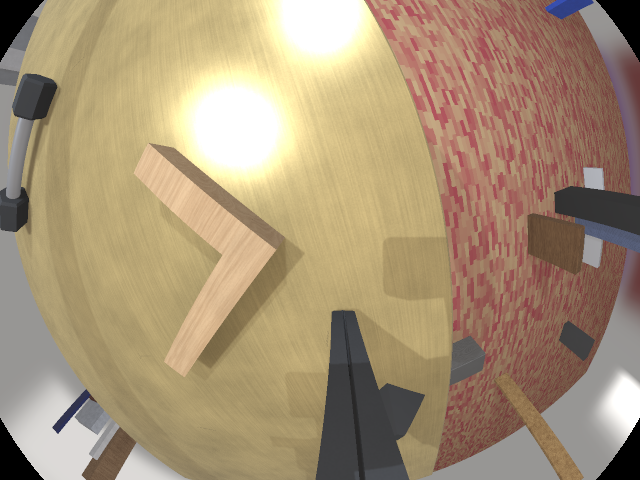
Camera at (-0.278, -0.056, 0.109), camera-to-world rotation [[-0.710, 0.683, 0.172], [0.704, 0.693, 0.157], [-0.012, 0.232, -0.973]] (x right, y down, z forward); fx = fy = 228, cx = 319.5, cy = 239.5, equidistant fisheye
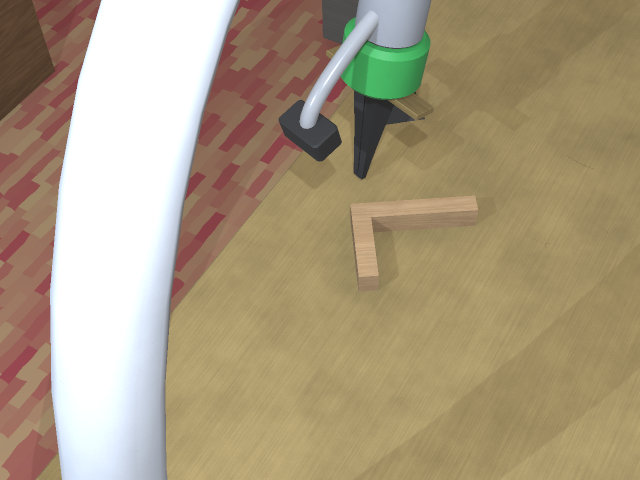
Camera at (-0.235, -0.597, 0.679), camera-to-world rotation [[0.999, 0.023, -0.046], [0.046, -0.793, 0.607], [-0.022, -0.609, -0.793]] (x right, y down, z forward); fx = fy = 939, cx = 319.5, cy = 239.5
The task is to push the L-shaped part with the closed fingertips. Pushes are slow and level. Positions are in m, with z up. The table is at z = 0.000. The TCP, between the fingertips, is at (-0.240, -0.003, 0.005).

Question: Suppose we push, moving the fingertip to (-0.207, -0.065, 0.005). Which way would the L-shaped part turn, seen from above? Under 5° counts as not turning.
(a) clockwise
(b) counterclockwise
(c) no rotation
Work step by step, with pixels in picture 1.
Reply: The push goes from (342, 312) to (217, 273).
In picture 1, it goes mostly left.
The center of mass is at (202, 273). Projected to the push's height, it's at (208, 268).
The push's line passes through the center of mass.
Pushing left, through the center of mass, slides it with almost no turn.
Answer: c
